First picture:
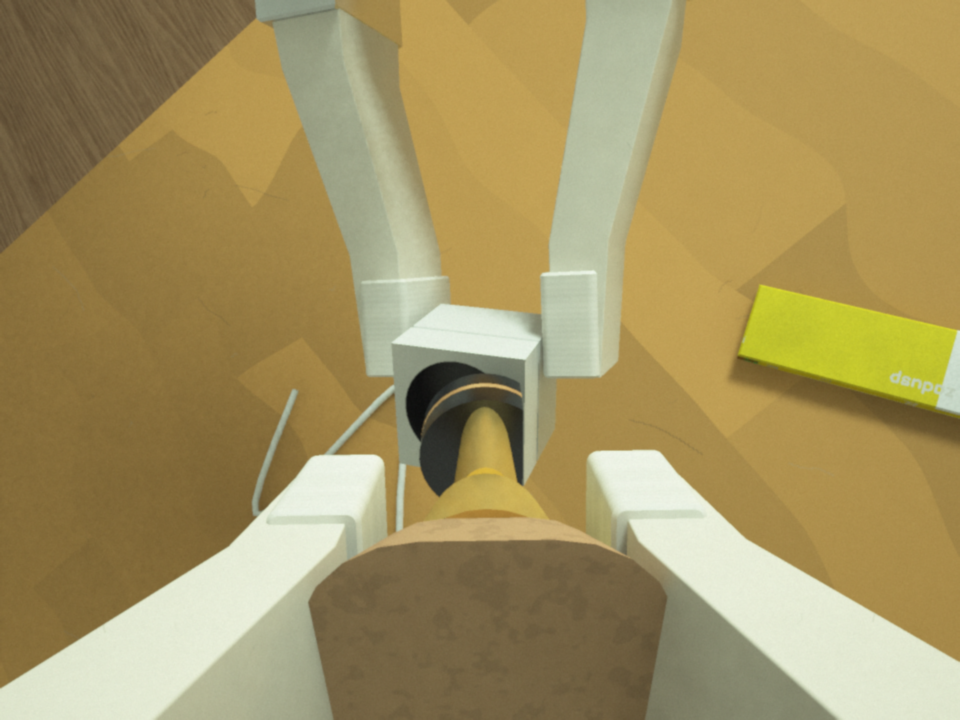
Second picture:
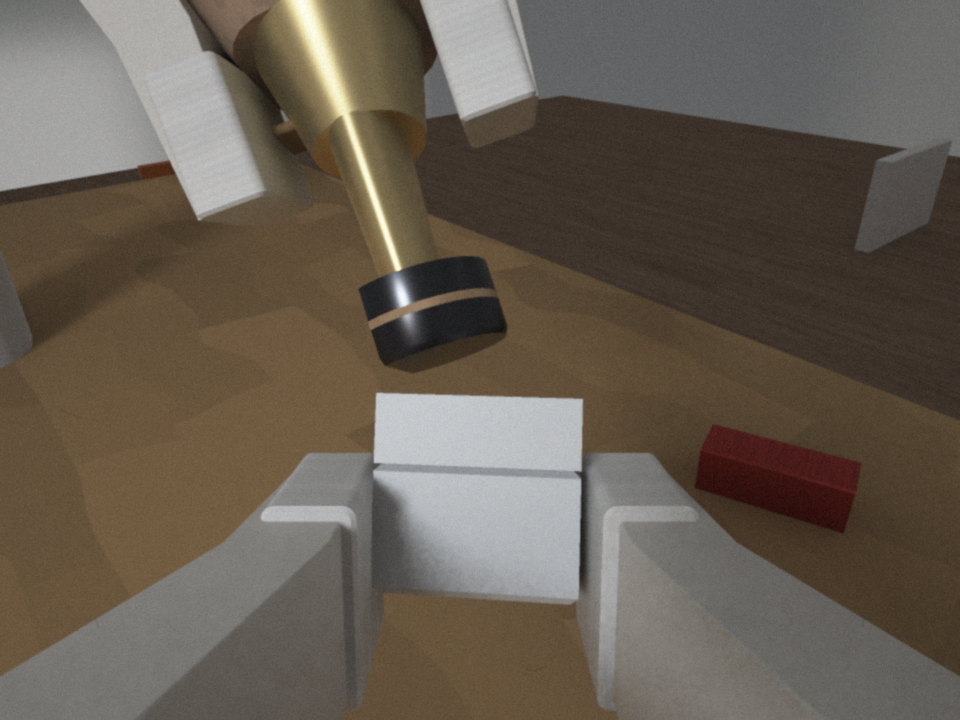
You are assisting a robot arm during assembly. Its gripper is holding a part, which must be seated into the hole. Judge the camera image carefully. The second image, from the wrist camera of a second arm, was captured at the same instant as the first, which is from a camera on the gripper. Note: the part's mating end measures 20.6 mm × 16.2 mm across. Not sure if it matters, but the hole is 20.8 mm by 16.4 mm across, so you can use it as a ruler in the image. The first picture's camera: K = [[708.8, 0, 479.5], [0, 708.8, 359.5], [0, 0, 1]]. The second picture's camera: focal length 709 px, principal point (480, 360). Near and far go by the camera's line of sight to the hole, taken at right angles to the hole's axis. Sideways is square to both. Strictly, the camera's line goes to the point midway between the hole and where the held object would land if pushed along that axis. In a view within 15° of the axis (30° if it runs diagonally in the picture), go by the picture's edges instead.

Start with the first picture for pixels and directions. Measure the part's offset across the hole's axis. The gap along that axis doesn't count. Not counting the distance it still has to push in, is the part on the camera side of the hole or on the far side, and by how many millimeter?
On the camera side, 5.2 mm.

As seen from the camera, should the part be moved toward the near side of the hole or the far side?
far

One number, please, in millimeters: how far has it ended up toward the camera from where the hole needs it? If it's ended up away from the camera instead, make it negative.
+5.2 mm

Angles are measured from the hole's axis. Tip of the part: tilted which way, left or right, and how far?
17° to the left

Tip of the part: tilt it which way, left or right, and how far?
17° to the right

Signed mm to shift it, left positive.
4.8 mm
